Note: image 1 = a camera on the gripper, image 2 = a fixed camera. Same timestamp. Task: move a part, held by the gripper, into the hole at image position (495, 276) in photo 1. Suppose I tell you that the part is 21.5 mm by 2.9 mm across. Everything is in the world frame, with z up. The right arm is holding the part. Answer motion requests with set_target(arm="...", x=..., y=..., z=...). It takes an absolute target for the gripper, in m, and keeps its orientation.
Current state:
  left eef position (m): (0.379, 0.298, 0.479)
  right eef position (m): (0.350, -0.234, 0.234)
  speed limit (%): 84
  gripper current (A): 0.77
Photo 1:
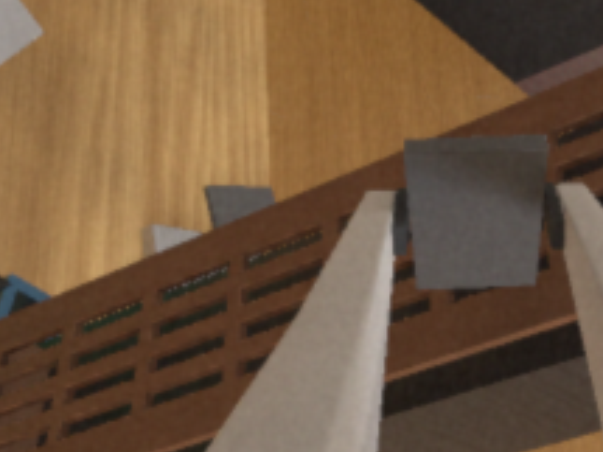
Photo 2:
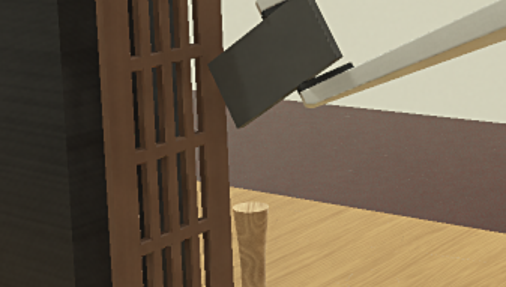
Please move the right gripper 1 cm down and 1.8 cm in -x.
set_target(arm="right", x=0.332, y=-0.234, z=0.224)
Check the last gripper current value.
0.77 A
